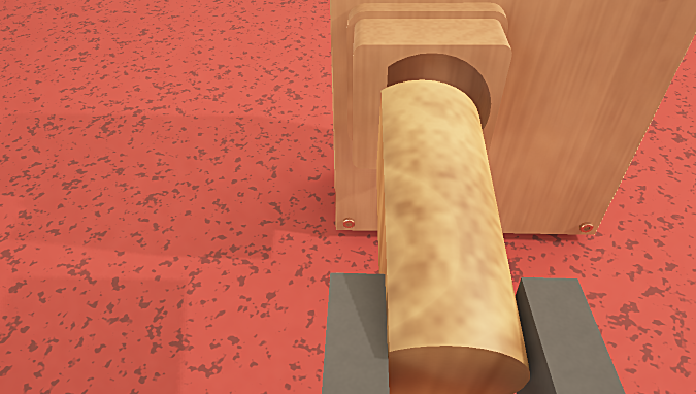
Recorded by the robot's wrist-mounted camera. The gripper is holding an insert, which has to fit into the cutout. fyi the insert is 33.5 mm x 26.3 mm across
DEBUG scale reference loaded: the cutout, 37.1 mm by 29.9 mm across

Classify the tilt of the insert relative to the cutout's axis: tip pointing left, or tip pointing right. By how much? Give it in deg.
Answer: 1° right

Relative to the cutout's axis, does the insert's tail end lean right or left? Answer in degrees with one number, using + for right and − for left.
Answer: -1

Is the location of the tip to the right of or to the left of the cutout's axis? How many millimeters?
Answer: 3.3 mm left

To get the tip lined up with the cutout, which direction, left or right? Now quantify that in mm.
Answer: 3.3 mm right

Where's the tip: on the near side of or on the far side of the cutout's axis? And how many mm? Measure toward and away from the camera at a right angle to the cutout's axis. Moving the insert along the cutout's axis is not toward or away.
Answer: 4.1 mm to the near side

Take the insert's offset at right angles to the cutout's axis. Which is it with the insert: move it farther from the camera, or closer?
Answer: Move it farther from the camera, 4.1 mm.

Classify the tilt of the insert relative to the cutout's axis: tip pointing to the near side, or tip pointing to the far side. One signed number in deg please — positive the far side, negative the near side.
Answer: -8

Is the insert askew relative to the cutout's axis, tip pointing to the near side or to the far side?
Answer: near side

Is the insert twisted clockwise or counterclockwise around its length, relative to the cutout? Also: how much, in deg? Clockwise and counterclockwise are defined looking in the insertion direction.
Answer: 0°

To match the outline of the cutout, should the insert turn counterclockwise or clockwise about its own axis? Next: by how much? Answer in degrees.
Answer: 0°

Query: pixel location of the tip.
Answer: (414, 131)

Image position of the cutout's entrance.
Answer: (424, 113)

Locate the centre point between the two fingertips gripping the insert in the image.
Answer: (446, 303)

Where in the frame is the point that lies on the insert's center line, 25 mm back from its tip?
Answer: (421, 205)

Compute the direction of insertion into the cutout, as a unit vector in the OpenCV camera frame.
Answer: [0.05, -0.71, 0.70]

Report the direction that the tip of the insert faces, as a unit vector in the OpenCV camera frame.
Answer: [0.04, -0.80, 0.59]

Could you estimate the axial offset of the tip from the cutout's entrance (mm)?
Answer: 13.9

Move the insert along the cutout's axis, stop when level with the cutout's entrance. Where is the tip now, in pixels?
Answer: (411, 103)

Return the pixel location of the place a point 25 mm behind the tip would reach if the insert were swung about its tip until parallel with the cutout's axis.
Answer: (421, 195)
